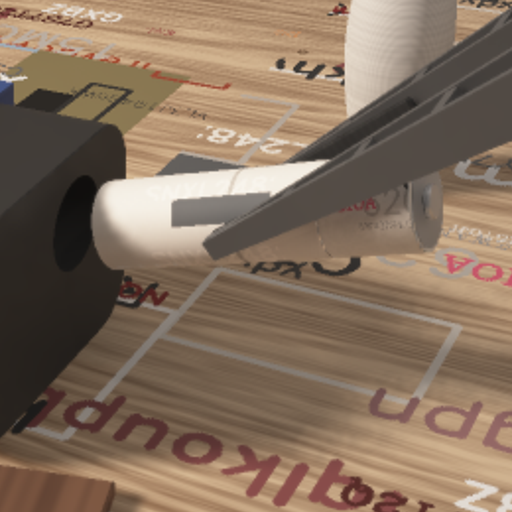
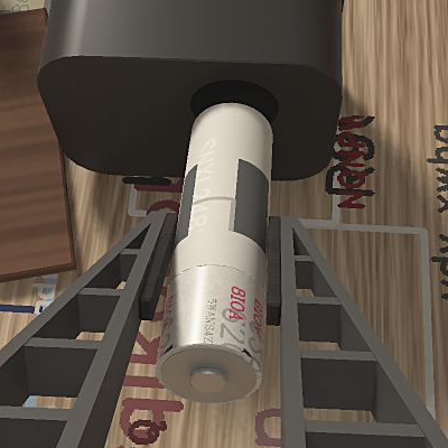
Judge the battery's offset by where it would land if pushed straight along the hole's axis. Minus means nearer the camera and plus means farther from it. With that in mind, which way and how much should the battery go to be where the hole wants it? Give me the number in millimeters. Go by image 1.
+0.8 mm
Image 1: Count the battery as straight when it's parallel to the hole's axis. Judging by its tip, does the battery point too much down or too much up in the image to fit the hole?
down
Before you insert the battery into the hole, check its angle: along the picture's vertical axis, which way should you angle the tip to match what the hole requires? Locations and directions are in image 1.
Up
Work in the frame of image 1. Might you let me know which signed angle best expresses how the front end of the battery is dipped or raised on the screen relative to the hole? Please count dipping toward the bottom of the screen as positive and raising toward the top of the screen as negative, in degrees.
+15°
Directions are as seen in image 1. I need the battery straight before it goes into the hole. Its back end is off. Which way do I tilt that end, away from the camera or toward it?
Away from the camera.
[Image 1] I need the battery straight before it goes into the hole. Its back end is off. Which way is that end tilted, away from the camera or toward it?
Toward the camera.
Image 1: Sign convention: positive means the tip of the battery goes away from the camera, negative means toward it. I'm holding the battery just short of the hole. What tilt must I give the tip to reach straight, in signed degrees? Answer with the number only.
-10
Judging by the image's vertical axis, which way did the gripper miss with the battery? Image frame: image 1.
Up
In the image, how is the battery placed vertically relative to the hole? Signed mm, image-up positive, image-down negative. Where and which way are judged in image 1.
+1.3 mm
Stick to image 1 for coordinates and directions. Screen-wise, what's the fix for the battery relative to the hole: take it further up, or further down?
Take it further down on the screen.
